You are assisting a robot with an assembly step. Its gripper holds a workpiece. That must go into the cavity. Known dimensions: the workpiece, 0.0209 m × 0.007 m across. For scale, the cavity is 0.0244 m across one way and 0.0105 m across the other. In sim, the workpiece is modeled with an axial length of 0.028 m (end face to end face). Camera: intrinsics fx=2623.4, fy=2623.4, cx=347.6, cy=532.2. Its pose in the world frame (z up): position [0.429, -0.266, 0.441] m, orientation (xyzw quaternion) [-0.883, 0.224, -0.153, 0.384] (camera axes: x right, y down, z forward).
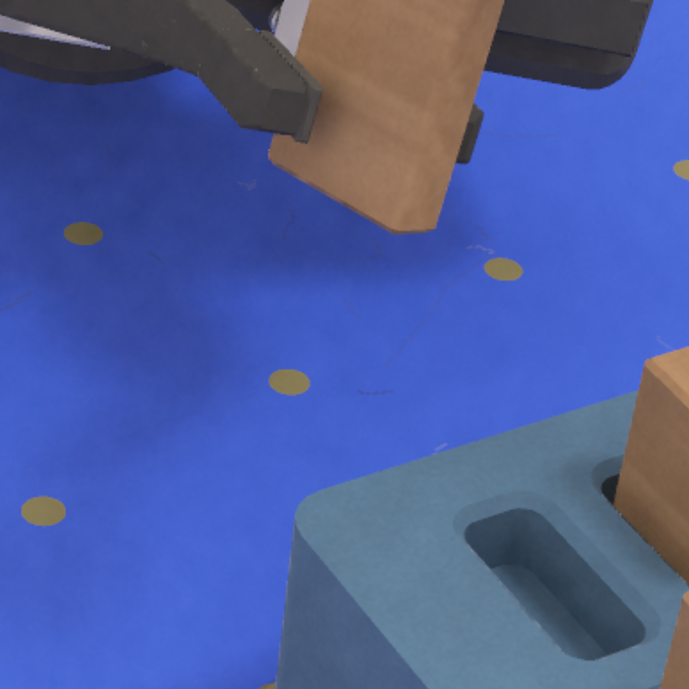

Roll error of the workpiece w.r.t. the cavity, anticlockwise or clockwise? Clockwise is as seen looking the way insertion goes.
Anticlockwise
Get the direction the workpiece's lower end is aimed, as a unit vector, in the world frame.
[-0.29, -0.15, -0.94]
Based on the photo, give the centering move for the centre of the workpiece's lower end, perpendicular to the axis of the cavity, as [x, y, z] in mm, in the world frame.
[10.3, -33.2, 0.0]
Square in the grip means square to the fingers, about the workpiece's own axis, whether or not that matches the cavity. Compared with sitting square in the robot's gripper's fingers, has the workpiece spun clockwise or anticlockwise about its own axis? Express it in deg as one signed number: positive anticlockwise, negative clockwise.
25
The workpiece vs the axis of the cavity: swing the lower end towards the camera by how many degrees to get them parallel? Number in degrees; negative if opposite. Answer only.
-18
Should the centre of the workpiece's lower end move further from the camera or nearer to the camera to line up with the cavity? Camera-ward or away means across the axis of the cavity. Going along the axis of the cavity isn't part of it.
Nearer
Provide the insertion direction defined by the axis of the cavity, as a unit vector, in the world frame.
[0.00, 0.00, -1.00]
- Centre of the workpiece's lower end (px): (348, 197)
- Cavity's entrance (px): (555, 572)
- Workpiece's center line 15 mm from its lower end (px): (386, 65)
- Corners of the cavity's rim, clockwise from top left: (455, 518), (533, 493), (658, 628), (579, 657)
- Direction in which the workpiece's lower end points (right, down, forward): [-0.27, 0.88, 0.40]
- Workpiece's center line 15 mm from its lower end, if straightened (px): (362, 78)
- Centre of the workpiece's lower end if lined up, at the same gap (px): (601, 346)
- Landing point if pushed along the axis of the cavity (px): (322, 422)
